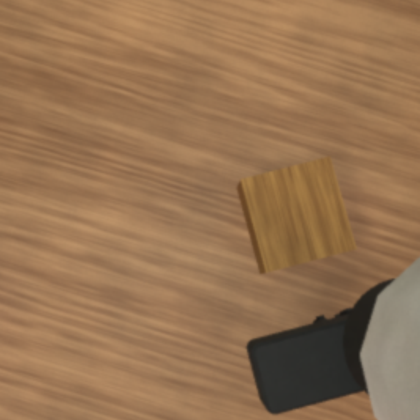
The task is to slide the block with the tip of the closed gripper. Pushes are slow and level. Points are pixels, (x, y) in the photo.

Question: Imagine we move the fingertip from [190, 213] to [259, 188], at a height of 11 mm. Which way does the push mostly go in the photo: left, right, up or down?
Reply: right

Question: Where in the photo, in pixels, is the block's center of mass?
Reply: [294, 217]

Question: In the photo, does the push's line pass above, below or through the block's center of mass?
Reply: Above it

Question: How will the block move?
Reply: It slides, and turns clockwise by about 30° (seen from above).
